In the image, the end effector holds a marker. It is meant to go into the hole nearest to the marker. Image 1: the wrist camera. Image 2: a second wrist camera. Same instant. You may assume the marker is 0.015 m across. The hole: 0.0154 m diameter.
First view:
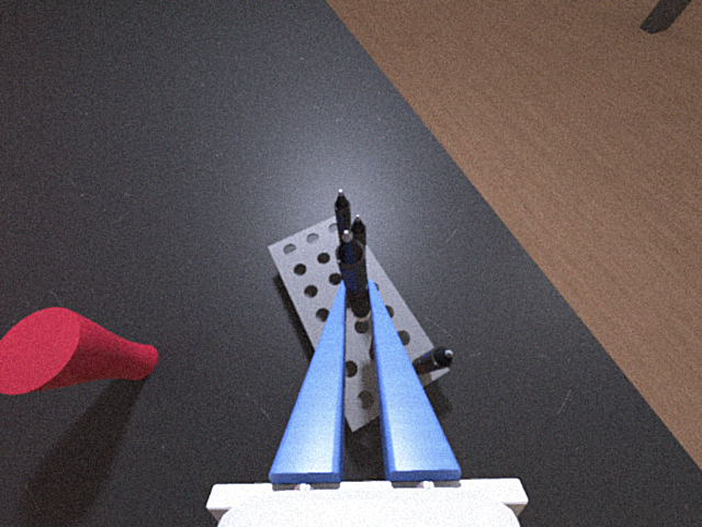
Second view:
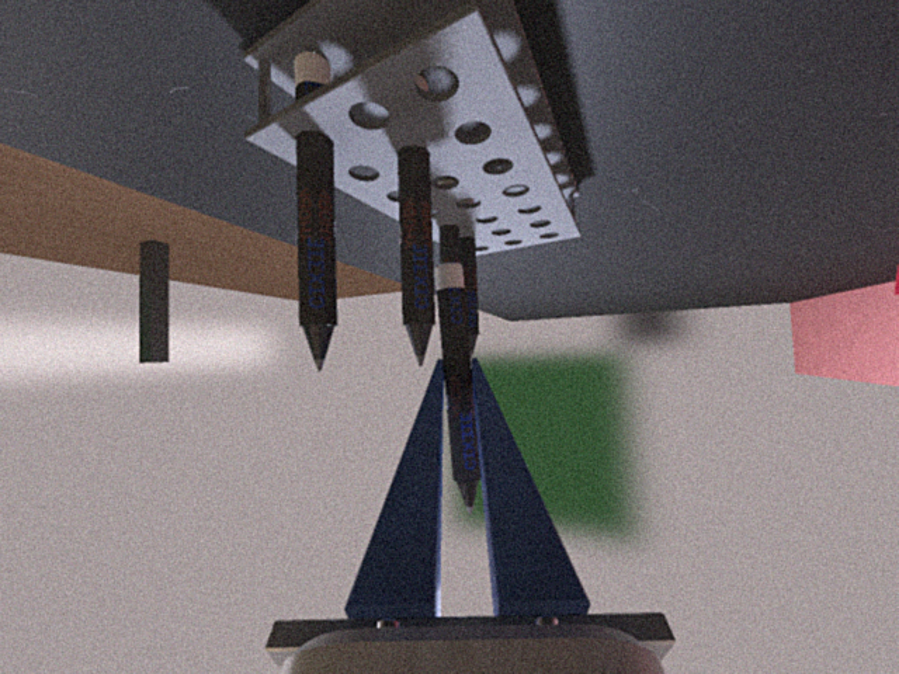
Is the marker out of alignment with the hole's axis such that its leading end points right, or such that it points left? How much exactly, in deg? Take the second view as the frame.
left, 3°
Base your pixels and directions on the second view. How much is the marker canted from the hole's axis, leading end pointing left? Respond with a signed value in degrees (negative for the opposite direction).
3
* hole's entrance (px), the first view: (361, 326)
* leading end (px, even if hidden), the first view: (361, 313)
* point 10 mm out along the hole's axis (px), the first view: (361, 323)
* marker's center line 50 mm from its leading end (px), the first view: (358, 294)
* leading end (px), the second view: (448, 265)
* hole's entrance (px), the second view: (445, 183)
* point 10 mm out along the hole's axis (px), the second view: (445, 201)
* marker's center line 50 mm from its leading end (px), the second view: (456, 359)
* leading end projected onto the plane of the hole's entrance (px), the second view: (445, 184)
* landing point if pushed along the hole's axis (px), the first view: (361, 325)
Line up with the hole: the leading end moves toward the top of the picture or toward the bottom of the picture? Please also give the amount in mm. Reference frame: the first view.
down, 1.1 mm
